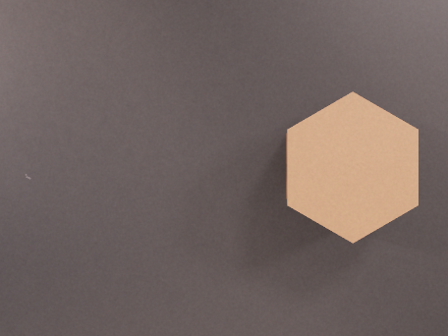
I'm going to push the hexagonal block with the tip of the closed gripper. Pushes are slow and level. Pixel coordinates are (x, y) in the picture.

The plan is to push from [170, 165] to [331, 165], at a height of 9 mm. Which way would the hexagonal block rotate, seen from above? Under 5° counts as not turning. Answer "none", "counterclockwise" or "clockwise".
none

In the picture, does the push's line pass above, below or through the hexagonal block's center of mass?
Through it
